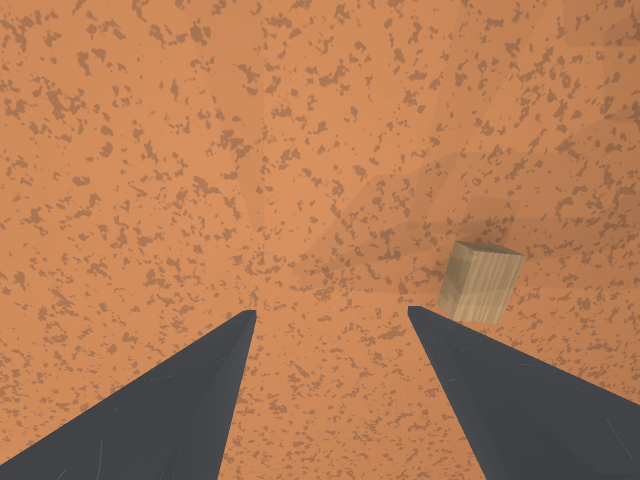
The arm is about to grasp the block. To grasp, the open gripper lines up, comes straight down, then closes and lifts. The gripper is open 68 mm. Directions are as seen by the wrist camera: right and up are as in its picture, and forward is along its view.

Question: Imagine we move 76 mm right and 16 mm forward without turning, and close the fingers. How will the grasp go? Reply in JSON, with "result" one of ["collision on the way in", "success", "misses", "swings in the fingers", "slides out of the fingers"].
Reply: {"result": "success"}

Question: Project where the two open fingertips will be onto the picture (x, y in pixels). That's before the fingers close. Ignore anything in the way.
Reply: [413, 304] and [542, 301]

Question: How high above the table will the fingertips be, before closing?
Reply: 11 mm

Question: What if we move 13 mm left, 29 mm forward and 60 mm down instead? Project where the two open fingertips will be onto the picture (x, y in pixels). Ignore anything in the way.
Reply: [247, 403] and [366, 398]
